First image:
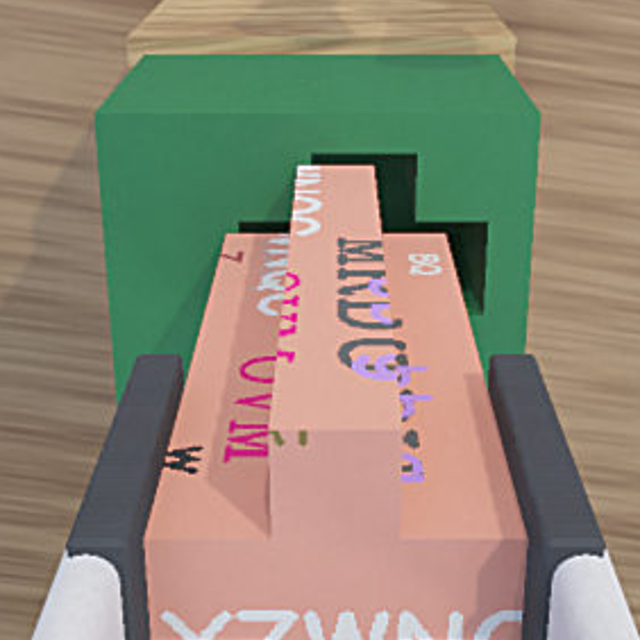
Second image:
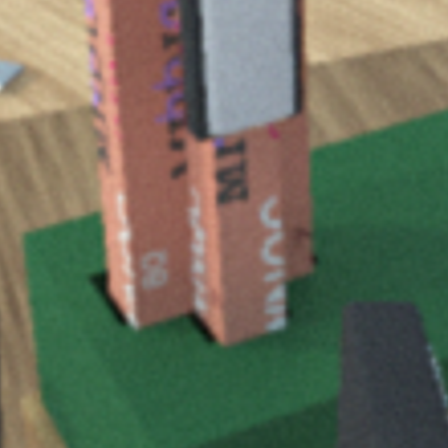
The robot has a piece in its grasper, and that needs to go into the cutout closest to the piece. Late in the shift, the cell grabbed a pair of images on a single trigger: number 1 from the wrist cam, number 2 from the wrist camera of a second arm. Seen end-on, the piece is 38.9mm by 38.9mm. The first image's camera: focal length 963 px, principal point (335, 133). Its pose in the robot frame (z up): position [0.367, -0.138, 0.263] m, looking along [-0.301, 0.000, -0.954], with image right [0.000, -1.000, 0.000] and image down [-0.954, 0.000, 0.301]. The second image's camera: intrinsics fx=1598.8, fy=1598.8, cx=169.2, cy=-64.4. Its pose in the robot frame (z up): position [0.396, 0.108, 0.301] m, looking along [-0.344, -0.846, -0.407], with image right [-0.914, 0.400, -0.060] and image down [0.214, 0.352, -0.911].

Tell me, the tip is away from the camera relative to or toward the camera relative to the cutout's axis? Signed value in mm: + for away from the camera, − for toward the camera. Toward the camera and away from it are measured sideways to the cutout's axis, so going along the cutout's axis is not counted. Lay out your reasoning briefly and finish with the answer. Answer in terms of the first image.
The first image: tip at (335, 267), cutout at (363, 269)
The second image: tip at (212, 282), cutout at (203, 269)
Let g be the gap along the axis, d the offset away from the first image's camera, and s the offset to the right in the first image
s ≈ -4.9 mm
In the first image it looks -0.5 mm out along the axis: 0.43 g + 0.9 d + 0.03 s = -0.5
In the second image it looks -2.6 mm out along the axis: 0.81 g + 0.24 d + 0.53 s = -2.6
Solving: g = 0.1 mm, d = -0.5 mm
Final answer: -0.5

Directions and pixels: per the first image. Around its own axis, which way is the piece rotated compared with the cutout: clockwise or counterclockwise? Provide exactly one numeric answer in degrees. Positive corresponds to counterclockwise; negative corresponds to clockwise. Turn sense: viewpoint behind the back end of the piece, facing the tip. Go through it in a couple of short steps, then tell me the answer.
Across its tip, its midline runs from (227, 267) to (444, 267)
Matched to the cutout, that would run from (227, 267) to (444, 267)
So it's rolled about 0°
Final answer: 0
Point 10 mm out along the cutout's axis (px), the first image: (364, 294)
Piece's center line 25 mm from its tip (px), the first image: (335, 337)
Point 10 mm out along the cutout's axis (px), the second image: (201, 228)
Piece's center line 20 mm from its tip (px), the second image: (207, 198)
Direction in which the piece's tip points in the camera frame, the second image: [0.06, 0.91, 0.41]
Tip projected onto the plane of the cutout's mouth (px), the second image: (212, 282)
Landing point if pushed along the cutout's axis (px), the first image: (335, 267)
